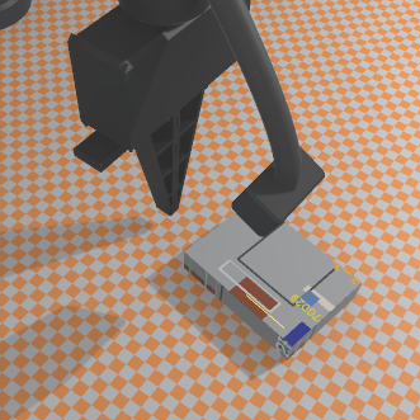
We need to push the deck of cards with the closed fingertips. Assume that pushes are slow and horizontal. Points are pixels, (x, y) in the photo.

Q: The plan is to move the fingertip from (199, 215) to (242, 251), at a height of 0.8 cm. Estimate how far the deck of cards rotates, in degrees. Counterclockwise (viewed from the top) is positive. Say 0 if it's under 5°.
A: 0
